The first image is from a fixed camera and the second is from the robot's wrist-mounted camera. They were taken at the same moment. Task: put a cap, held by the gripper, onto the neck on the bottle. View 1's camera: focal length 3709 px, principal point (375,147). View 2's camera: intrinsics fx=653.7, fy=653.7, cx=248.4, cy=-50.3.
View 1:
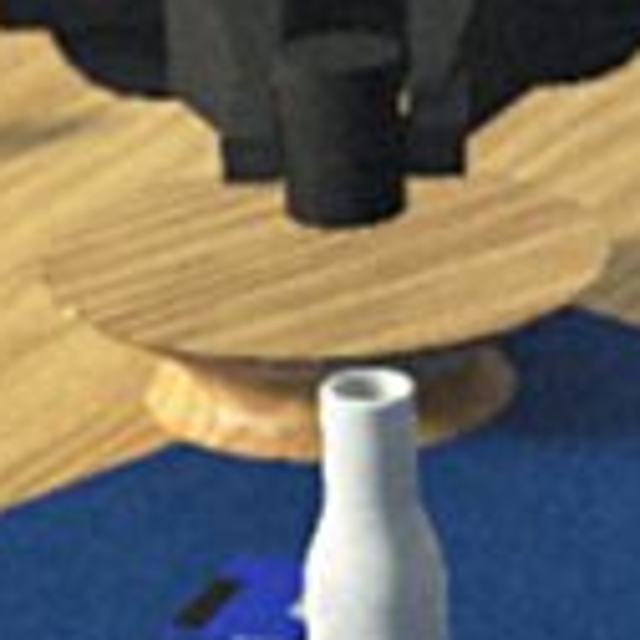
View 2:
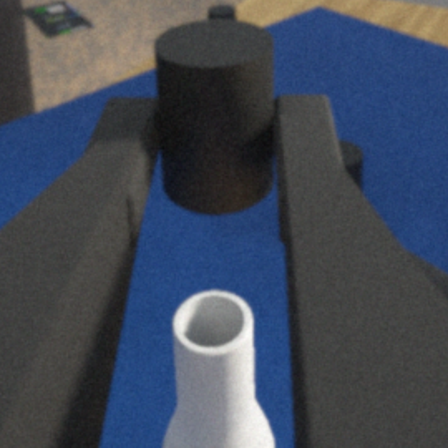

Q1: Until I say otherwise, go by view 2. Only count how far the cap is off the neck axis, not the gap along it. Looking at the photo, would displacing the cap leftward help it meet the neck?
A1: Yes
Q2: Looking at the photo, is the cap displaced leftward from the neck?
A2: No
